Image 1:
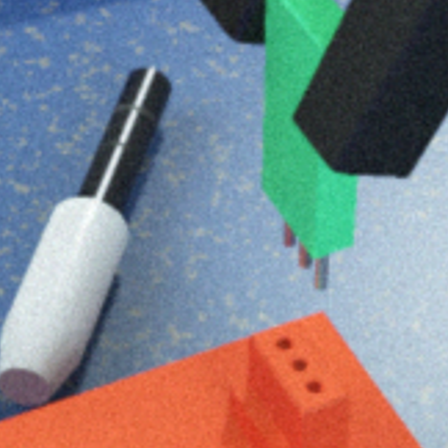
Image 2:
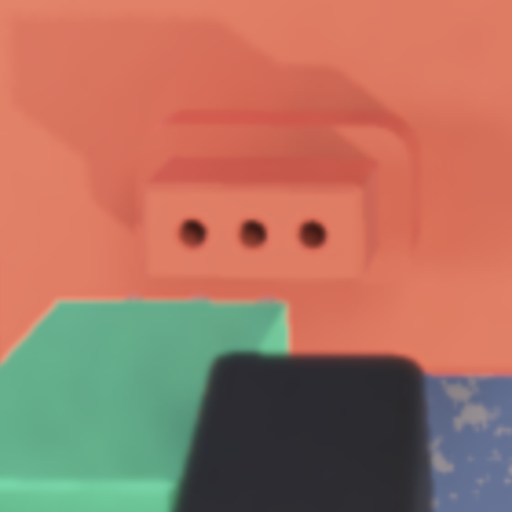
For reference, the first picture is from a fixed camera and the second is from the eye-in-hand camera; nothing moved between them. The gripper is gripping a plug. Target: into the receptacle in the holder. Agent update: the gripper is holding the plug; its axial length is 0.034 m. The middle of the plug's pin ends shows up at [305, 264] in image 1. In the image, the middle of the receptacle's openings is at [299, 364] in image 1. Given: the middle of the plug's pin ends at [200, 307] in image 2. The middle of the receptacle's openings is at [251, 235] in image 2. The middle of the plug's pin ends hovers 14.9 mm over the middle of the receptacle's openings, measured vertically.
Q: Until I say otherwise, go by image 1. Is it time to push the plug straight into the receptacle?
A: Yes. It's lined up and straight, so push it straight in.
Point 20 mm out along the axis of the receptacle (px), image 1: [305, 228]
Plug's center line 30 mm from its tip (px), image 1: [314, 39]
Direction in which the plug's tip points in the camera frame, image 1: [-0.04, 0.73, 0.68]
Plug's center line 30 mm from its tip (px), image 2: [57, 503]
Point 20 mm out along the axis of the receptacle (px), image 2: [180, 333]
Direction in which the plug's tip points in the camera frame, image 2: [0.00, -0.13, 0.99]
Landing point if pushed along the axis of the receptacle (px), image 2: [251, 236]
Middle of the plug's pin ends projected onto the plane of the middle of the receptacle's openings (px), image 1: [300, 363]
